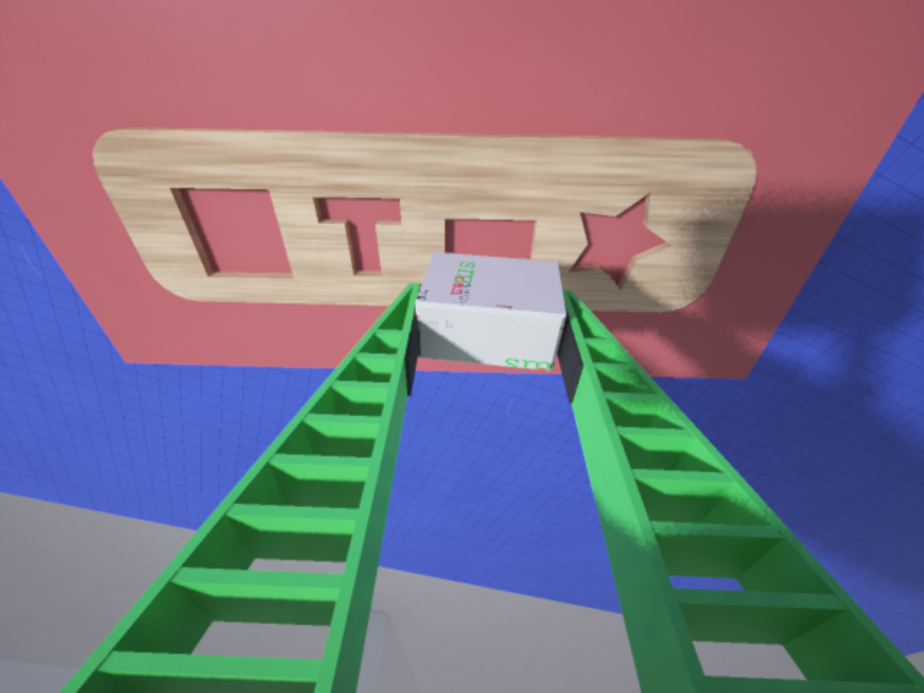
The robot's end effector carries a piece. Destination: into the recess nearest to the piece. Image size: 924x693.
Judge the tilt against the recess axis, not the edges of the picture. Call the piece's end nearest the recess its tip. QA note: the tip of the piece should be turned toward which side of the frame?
Left
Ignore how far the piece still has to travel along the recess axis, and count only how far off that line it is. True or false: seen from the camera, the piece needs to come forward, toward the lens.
False
